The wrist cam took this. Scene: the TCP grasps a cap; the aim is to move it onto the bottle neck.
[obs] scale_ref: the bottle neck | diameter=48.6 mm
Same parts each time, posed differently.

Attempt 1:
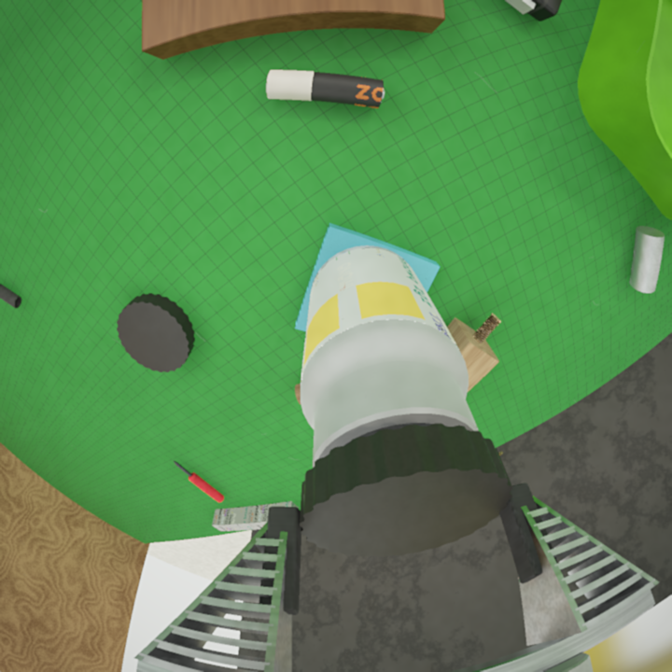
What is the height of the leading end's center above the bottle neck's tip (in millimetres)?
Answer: 6.3

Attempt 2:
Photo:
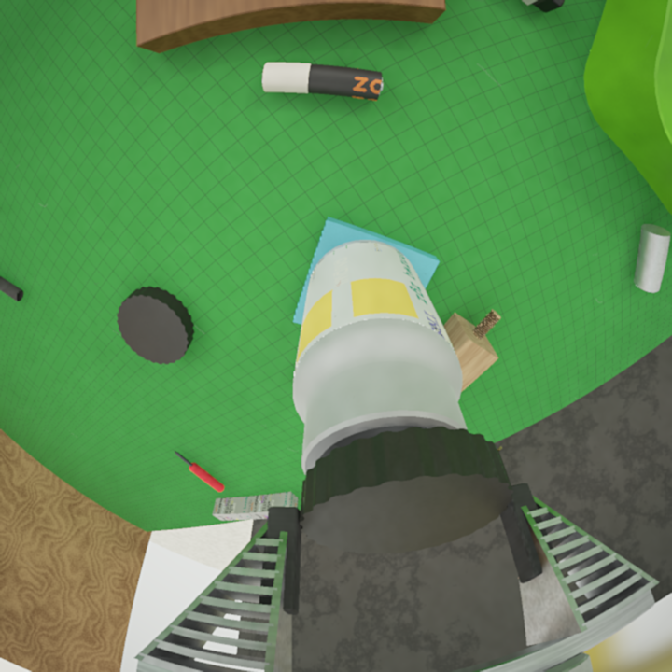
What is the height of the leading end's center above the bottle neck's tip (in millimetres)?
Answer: 6.7

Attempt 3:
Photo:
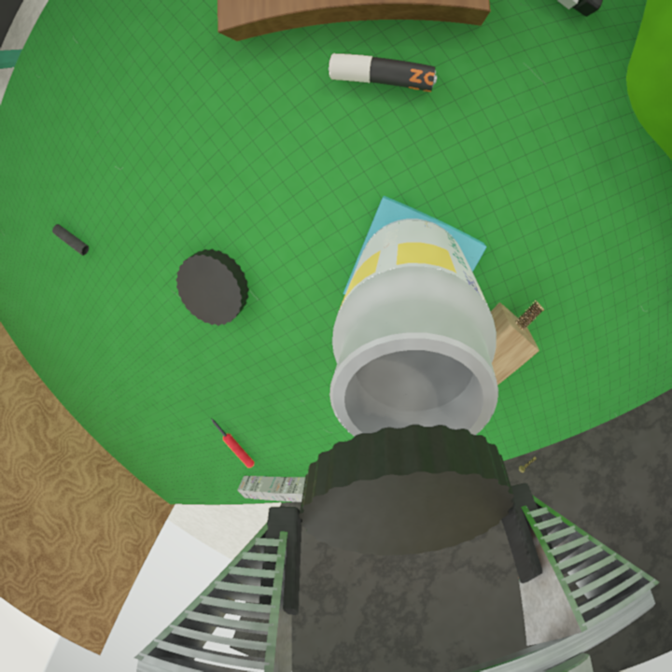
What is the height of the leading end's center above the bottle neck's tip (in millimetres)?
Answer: 18.8
